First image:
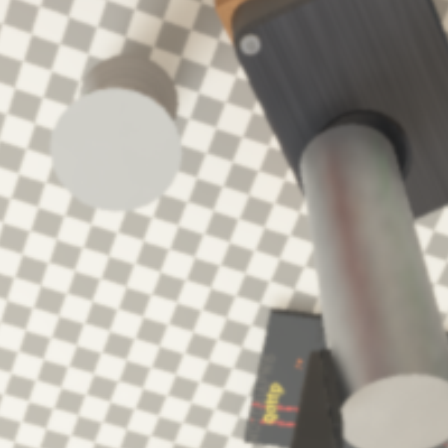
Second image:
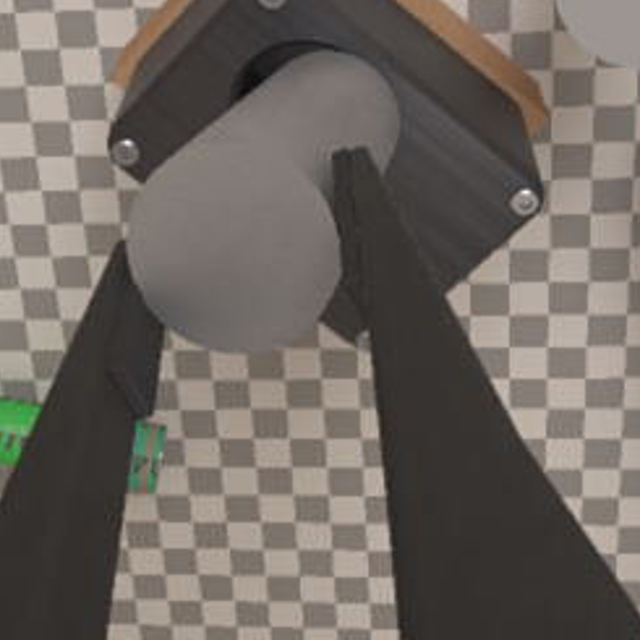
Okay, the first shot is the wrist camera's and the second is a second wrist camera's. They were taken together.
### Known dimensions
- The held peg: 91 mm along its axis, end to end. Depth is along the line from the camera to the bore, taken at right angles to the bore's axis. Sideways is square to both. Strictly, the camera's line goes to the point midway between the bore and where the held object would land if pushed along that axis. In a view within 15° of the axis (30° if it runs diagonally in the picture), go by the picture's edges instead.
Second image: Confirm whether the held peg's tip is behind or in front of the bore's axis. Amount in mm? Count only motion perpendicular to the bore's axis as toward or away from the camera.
In front, 1.4 mm

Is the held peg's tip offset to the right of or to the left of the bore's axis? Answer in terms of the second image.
Right

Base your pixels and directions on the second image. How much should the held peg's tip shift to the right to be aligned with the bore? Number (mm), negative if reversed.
-5.1

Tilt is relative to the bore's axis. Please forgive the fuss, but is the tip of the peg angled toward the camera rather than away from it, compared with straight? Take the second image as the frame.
No

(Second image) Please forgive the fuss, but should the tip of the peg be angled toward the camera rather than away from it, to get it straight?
Yes

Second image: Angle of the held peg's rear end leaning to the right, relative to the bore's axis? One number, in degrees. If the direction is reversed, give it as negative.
-8
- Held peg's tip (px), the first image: (347, 163)
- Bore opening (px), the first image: (361, 159)
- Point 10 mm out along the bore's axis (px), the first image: (366, 170)
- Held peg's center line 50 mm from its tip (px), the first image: (373, 282)
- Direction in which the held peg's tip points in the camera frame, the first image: [-0.04, -0.60, 0.80]
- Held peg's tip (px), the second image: (328, 120)
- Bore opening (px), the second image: (304, 111)
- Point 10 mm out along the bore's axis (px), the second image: (302, 133)
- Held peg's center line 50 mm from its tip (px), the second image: (285, 177)
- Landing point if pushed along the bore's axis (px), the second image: (329, 106)
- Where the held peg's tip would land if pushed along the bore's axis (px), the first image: (344, 156)
